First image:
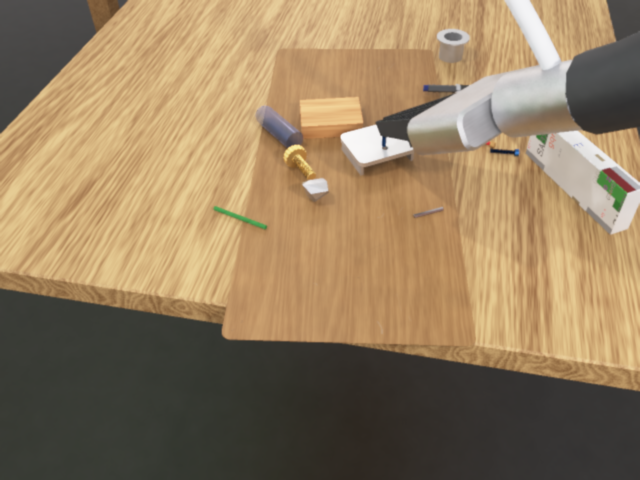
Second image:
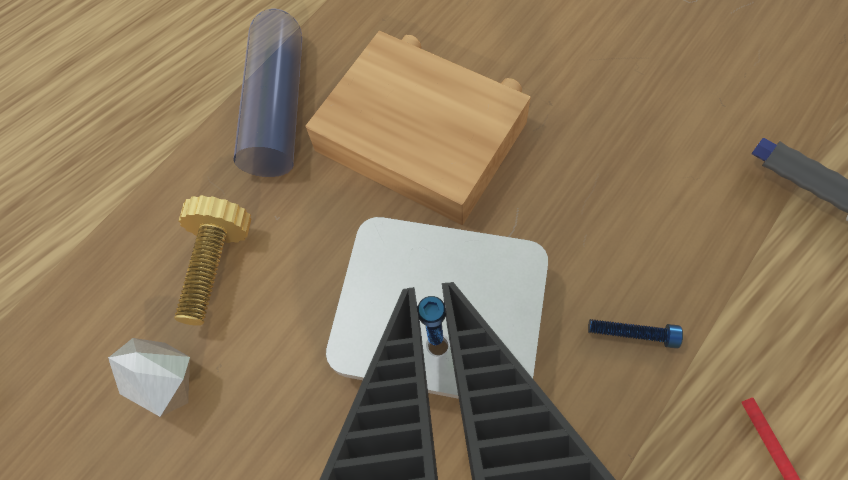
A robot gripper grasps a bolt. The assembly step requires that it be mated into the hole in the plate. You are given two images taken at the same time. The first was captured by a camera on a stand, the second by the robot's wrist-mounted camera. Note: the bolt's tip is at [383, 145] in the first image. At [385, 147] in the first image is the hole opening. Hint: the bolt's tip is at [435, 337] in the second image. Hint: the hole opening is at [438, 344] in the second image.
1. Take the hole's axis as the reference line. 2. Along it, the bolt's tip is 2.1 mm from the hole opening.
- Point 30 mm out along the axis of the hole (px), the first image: [386, 123]
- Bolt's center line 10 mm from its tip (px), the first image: [384, 137]
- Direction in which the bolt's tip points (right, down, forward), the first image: [0.02, 0.70, 0.71]
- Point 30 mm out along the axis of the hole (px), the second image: [434, 316]
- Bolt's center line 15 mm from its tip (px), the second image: [433, 324]
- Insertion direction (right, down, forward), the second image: [0.05, 0.41, 0.91]
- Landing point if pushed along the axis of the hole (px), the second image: [435, 339]
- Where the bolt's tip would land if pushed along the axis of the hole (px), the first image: [383, 147]

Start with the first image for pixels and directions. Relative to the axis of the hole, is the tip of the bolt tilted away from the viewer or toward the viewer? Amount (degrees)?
0°

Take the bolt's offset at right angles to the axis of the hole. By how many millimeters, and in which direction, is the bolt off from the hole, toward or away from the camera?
0.8 mm away from the camera

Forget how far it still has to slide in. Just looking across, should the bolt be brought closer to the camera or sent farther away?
closer
